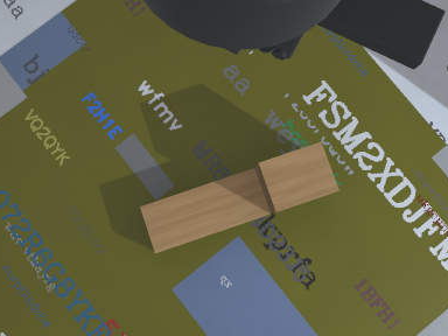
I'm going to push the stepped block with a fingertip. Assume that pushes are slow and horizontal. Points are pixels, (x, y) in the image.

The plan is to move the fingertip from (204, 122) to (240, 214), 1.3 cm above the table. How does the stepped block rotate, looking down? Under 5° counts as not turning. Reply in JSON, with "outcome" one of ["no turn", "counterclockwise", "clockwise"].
{"outcome": "counterclockwise"}
